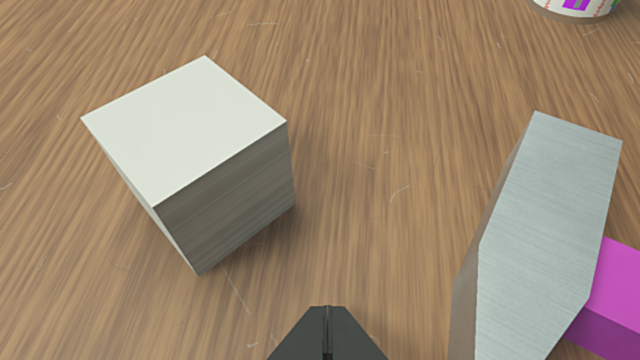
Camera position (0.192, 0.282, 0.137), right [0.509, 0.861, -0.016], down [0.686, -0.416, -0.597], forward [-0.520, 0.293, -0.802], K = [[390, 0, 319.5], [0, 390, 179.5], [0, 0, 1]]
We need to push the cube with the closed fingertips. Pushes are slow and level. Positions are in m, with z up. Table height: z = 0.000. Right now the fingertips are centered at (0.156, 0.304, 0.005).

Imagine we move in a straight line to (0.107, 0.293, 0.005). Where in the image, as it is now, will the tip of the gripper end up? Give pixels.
(237, 219)

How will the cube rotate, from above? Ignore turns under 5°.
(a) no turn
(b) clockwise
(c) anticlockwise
a

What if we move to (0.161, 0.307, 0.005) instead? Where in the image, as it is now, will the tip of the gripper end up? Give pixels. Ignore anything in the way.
(343, 322)

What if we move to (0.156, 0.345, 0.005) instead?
(422, 254)

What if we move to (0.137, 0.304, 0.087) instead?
(275, 89)
